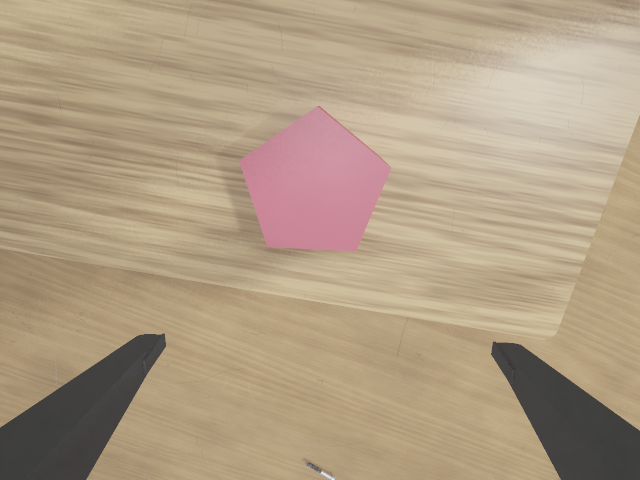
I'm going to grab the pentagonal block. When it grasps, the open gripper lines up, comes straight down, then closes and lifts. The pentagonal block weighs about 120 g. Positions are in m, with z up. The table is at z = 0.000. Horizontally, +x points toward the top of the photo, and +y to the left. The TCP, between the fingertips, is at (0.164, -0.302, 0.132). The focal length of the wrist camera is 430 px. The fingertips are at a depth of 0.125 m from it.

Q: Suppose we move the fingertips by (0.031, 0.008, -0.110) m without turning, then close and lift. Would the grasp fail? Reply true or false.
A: false

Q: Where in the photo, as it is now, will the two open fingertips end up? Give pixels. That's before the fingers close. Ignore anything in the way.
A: (221, 177) and (406, 179)

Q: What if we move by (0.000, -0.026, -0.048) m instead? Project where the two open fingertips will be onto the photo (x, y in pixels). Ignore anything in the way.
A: (275, 278) and (516, 283)

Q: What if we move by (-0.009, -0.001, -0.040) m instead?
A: (209, 307) and (455, 313)

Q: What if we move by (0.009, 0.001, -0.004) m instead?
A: (165, 306) and (488, 313)

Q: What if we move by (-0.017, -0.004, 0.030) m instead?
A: (145, 465) and (546, 477)
